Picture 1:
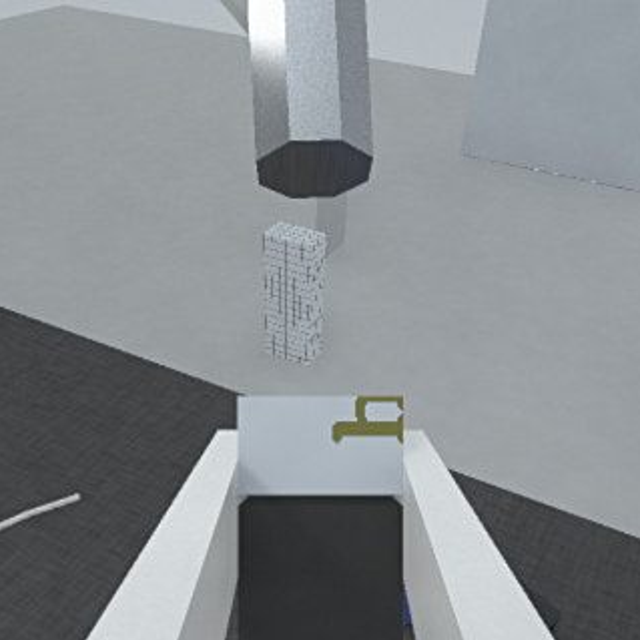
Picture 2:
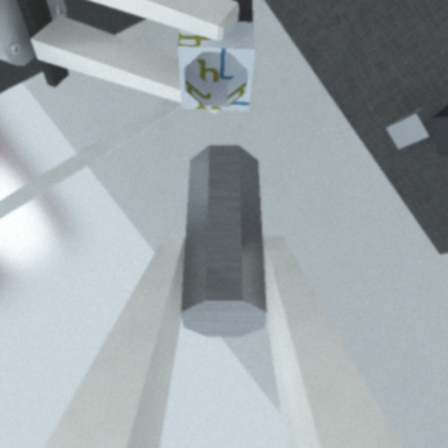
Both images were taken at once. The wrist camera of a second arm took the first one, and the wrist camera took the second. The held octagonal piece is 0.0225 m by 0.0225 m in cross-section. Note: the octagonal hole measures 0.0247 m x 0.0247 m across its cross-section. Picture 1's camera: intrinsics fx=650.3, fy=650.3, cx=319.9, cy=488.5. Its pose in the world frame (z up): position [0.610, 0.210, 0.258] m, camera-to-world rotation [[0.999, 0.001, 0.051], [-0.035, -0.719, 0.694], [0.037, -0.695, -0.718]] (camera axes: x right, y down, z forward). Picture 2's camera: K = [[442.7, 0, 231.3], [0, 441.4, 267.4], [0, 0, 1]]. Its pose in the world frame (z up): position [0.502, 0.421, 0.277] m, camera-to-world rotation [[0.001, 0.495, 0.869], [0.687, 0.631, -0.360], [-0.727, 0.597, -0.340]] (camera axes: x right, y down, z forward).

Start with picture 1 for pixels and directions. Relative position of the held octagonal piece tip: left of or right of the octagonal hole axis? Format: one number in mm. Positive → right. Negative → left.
-1.2
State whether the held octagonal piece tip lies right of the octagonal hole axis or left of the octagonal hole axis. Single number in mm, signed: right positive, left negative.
-1.2
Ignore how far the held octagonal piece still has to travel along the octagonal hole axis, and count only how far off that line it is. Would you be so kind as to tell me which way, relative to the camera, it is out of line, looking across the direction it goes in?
Away from the camera
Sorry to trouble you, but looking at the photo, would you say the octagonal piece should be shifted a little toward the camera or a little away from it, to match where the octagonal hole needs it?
toward
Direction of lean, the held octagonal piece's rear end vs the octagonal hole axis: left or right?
Left
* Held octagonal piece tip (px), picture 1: [314, 171]
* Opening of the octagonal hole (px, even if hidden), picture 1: [320, 407]
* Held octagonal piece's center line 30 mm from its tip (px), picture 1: [306, 22]
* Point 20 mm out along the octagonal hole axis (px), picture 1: [320, 303]
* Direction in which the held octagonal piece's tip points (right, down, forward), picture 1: [0.05, 1.00, -0.02]
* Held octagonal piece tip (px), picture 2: [224, 170]
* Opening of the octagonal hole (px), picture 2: [215, 80]
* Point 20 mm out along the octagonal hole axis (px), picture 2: [215, 116]
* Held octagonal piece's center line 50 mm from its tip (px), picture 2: [224, 301]
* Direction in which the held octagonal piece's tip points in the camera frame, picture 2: [-0.01, -0.84, 0.54]
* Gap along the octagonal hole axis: 47.4 mm
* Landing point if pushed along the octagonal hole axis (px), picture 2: [224, 78]
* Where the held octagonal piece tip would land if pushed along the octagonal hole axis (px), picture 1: [314, 410]
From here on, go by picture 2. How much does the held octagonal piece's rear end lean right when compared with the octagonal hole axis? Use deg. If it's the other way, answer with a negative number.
0
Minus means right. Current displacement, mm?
-3.4 mm
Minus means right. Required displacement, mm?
3.4 mm
